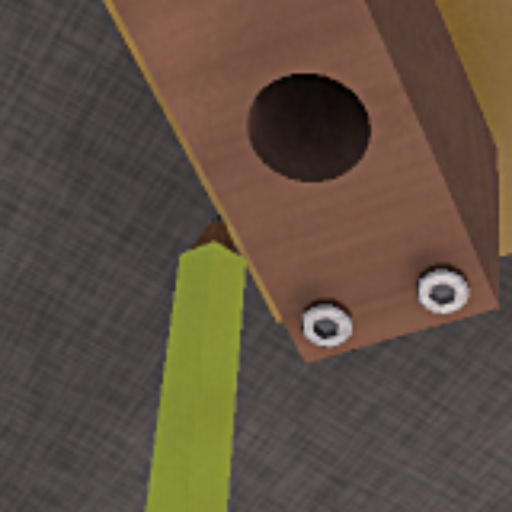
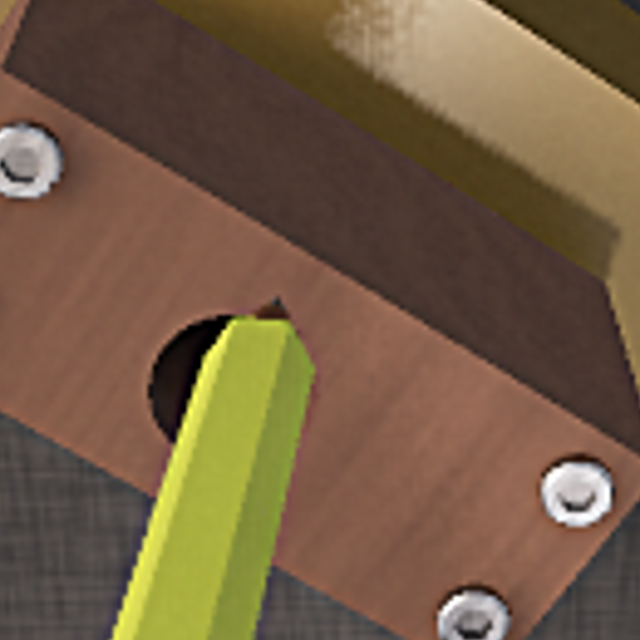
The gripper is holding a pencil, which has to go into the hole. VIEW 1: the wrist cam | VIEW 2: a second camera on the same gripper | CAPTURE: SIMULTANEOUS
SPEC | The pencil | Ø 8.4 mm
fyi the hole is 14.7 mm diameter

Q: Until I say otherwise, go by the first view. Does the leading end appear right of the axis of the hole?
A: No

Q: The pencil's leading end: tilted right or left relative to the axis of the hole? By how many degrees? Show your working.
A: Leading end at (218, 216)
30 mm back along its center line: (200, 381)
If it were straight, that would be at (172, 369)
The difference has a component of 29.9 px right
At about 9.91 px/mm, that's 29.9 / 9.91 = 3.0 mm
Its back end leans asin(3.0 / 30) = 6° that way, so its leading end points left
Final answer: Left, 6°

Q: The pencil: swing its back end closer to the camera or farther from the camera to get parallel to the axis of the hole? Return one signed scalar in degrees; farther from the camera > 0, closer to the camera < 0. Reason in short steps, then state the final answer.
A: If it were straight, the pencil would be seen about 32° from end-on
It's seen about 34° from end-on
Its back end leans 34 - 32 = 2° farther from the camera, so its leading end points closer to the camera
Final answer: -2

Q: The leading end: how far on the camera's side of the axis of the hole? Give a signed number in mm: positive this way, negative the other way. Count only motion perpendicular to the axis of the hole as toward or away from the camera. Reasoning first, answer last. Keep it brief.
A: The first view: leading end at (218, 216), hole at (308, 128)
The second view: leading end at (276, 303), hole at (233, 392)
Let g be the gap along the axis, d the offset away from the first view's camera, and s the offset to the right in the first view
s ≈ -7.6 mm
In the first view it looks 12.4 mm out along the axis: 0.47 g + 0.88 d + 0.04 s = 12.4
In the second view it looks -7.4 mm out along the axis: 0.44 g - 0.83 d + 0.36 s = -7.4
Solving: g = 8.3 mm, d = 10.0 mm
Final answer: -10.0

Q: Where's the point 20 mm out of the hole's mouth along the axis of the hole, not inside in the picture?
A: (289, 214)

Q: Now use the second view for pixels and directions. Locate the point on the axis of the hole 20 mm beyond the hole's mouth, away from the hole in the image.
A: (226, 504)

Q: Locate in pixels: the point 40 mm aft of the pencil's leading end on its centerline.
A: (206, 555)

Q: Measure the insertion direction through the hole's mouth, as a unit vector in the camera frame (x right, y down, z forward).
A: [-0.02, -0.50, 0.87]

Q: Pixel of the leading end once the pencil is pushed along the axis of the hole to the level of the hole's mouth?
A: (278, 264)

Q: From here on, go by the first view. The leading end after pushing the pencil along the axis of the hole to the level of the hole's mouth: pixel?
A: (228, 182)

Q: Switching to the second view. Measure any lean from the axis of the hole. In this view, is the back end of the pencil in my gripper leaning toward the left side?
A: Yes
